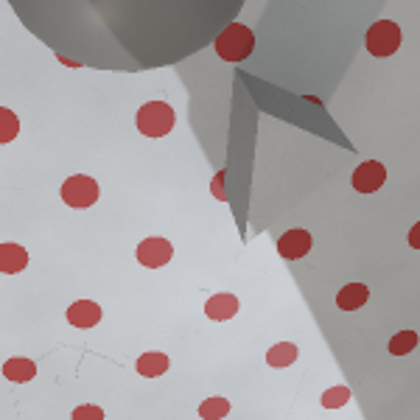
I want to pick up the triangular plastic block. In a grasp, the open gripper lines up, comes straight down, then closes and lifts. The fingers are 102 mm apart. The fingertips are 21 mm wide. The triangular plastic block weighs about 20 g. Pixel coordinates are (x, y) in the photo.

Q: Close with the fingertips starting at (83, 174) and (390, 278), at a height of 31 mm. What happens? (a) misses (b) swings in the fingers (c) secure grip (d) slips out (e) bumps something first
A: c
